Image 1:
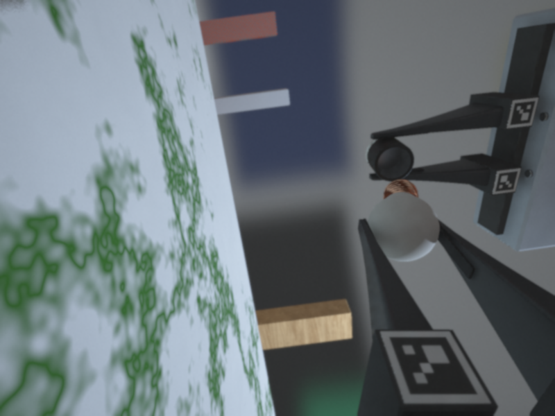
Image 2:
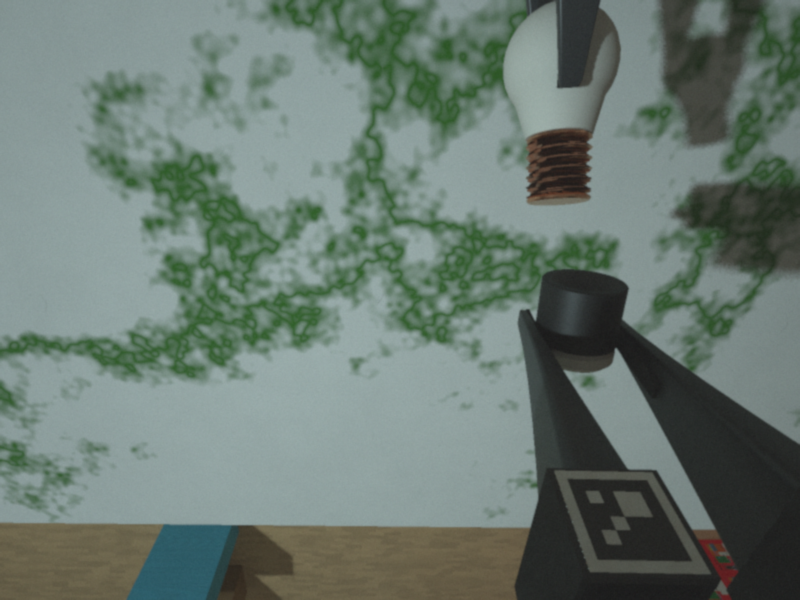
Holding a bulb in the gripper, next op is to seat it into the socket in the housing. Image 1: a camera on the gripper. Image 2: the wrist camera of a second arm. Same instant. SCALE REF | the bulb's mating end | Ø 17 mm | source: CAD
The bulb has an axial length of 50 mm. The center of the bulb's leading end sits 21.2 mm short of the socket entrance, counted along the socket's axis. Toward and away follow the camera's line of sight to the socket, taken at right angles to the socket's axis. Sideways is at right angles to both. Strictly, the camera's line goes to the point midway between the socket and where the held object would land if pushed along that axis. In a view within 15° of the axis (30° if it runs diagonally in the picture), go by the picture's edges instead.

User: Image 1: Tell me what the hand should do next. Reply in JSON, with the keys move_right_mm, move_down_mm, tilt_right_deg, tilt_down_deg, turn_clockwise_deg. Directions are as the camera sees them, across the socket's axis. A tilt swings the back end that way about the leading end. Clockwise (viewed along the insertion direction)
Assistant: {"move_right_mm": 1.2, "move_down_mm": -10.1, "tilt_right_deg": 15, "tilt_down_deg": -4, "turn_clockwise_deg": 0}

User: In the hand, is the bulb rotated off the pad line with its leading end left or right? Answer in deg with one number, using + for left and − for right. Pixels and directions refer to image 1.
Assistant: -18
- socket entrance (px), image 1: [394, 163]
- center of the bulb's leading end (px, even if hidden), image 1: [400, 193]
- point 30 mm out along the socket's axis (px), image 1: [412, 180]
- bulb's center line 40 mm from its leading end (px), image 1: [402, 233]
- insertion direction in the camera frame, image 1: [0.05, -0.42, 0.91]
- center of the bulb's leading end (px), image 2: [557, 202]
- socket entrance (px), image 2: [584, 280]
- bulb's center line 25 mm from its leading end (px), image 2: [558, 105]
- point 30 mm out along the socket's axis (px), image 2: [604, 169]
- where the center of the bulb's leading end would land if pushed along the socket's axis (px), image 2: [546, 277]
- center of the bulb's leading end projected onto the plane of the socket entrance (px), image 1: [389, 179]

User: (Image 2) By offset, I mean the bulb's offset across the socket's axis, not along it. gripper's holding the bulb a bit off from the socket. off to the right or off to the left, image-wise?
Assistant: to the left

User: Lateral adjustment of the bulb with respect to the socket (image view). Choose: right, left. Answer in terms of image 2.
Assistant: Right
